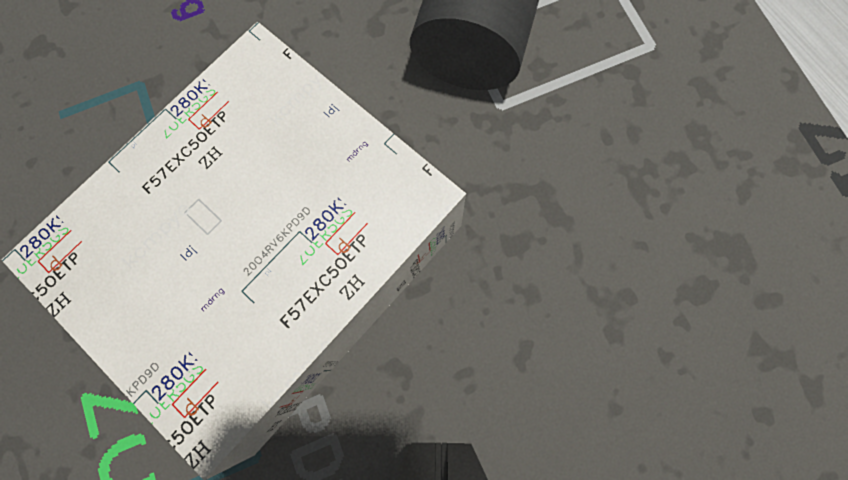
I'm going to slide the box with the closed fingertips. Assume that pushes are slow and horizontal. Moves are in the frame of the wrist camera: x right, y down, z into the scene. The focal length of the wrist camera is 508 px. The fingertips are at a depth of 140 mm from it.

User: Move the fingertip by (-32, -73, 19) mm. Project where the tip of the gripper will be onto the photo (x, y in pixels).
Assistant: (336, 191)

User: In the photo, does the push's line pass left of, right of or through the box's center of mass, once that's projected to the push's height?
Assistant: Right of it

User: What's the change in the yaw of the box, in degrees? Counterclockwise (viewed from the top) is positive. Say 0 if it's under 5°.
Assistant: 30
